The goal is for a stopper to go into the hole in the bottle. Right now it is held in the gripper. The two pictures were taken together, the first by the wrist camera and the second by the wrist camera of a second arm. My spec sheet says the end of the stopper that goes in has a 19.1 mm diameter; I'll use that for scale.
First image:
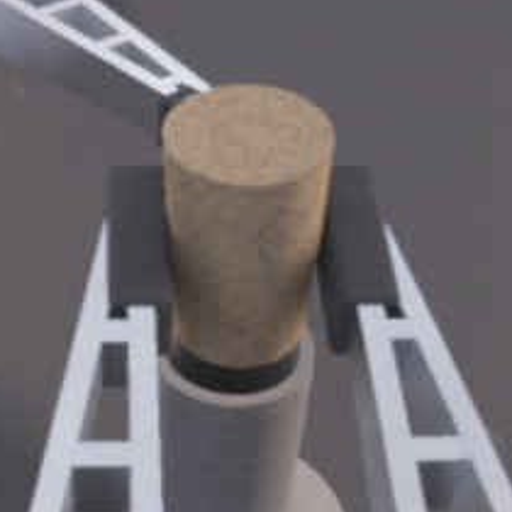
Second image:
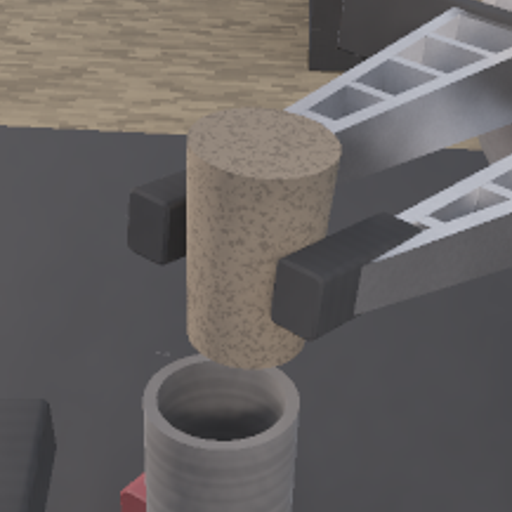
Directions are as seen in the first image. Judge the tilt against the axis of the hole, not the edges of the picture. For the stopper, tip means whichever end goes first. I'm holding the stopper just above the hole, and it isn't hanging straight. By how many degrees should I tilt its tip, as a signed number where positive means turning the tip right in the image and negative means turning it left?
-1.8°

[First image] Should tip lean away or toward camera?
toward

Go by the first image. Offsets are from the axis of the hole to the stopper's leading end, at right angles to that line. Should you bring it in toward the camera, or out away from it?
Out away from it

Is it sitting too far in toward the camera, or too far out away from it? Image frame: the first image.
Too far in toward the camera

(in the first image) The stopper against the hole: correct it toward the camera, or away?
away
